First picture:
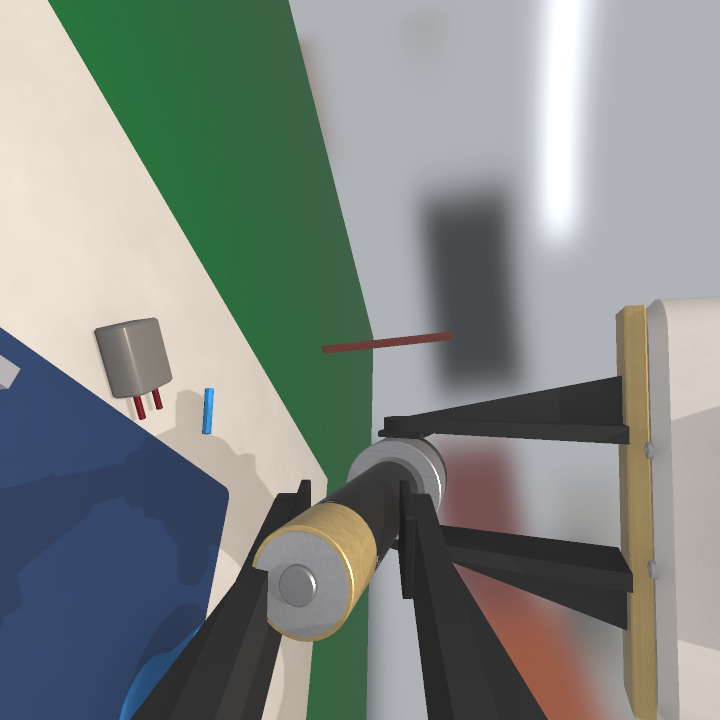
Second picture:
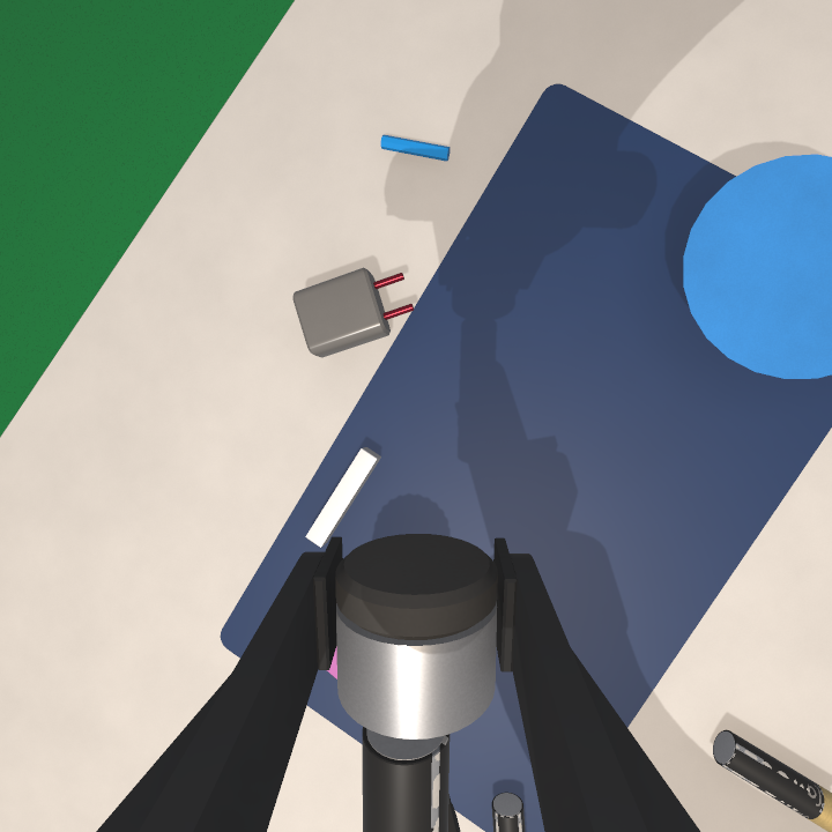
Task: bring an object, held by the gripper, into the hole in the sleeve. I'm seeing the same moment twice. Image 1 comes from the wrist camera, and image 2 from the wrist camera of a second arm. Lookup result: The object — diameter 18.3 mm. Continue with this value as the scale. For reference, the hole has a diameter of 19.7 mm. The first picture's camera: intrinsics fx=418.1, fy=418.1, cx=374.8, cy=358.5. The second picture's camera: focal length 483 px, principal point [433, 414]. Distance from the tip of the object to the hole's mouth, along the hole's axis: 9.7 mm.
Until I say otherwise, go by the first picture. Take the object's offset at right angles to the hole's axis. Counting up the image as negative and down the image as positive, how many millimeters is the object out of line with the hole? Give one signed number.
-2 mm
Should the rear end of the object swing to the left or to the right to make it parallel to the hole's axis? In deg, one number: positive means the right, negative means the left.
0
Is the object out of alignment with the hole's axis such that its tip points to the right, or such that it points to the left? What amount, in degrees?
0°
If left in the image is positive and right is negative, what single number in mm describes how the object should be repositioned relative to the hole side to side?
+1 mm
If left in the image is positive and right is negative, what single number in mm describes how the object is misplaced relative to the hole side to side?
-1 mm
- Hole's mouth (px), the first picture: [392, 490]
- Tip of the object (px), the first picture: [389, 490]
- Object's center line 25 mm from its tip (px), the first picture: [367, 513]
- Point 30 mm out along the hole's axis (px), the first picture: [368, 516]
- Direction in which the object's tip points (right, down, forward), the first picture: [0.26, 0.07, 0.96]
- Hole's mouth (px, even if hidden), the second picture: [416, 680]
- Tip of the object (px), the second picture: [406, 726]
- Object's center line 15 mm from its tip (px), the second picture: [405, 790]
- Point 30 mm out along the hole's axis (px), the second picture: [416, 808]
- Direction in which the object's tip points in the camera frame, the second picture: [0.01, -0.99, -0.13]
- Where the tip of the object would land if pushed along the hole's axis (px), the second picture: [406, 683]
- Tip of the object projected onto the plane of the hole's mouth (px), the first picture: [395, 483]
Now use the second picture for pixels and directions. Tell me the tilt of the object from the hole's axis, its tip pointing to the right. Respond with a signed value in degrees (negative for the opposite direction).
0
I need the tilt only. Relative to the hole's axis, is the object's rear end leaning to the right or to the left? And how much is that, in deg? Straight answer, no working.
0°
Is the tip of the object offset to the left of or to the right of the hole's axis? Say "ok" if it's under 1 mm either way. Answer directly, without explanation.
Left
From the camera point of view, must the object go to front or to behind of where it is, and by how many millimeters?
To behind, 1 mm
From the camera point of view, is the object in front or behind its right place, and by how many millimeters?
In front, 1 mm
